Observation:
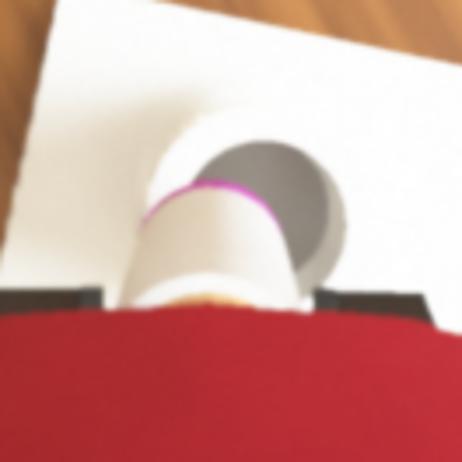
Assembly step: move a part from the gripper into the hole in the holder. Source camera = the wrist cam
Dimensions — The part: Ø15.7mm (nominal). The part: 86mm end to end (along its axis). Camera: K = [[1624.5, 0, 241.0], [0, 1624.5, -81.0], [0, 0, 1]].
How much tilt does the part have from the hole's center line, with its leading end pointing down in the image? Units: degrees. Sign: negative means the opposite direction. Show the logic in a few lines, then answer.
Leading end at (209, 252)
20 mm back along its center line: (209, 284)
If it were straight, that would be at (212, 272)
The difference has a component of 11.9 px down in the image
At about 10.67 px/mm, that's 11.9 / 10.67 = 1.1 mm
Its back end leans asin(1.1 / 20) = 3° that way, so its leading end points up in the image
Answer: -3
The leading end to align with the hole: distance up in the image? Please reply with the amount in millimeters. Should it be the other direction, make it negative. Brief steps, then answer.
Leading end at (209, 252), hole at (263, 224)
Gap along the axis ≈ 7.8 mm
Pushed straight in, it lands at (208, 245)
Its miss has a component of 21.2 px down in the image
Scale that way ≈ 9.02 px/mm
Offset = 21.2 / 9.02 = 2.4 mm
Answer: 2.4
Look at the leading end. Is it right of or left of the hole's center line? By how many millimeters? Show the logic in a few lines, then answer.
Leading end at (209, 252), hole at (263, 224)
Gap along the axis ≈ 7.8 mm
Pushed straight in, it lands at (208, 245)
Its miss has a component of 55.4 px left
Scale that way ≈ 8.88 px/mm
Offset = 55.4 / 8.88 = 6.2 mm
Answer: 6.2 mm left
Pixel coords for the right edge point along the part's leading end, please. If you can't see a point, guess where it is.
(272, 252)
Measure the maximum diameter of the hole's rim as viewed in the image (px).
174
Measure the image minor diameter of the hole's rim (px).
170
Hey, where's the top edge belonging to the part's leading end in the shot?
(209, 188)
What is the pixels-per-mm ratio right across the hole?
8.9
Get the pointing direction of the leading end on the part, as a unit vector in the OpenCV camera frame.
[-0.02, 0.05, 1.00]
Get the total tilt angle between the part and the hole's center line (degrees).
3
